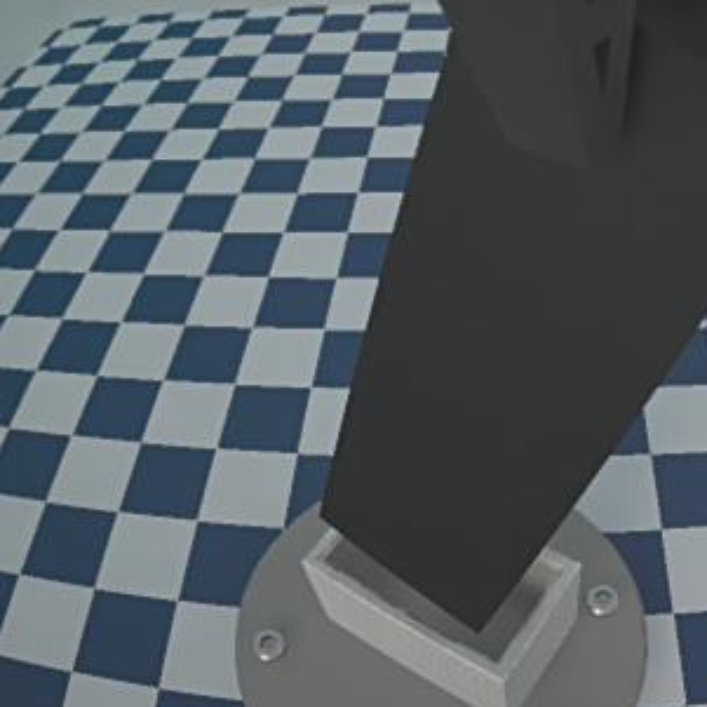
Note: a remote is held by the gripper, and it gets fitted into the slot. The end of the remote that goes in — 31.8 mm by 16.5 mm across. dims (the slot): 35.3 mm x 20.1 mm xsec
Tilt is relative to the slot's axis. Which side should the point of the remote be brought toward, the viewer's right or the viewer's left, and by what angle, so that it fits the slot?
The viewer's right, 17.1°

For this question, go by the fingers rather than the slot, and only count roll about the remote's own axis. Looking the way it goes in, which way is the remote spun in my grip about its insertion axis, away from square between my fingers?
Counterclockwise

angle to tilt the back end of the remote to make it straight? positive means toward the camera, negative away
-6.1°

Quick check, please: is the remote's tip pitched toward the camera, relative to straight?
No

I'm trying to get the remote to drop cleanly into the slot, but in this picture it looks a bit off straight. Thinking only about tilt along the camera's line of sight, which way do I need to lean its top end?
Away from the camera

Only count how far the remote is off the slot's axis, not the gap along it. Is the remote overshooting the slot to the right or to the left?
left

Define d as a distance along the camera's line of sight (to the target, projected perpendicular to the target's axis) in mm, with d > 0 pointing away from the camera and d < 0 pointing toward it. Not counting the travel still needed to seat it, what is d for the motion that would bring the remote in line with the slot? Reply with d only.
-1.5
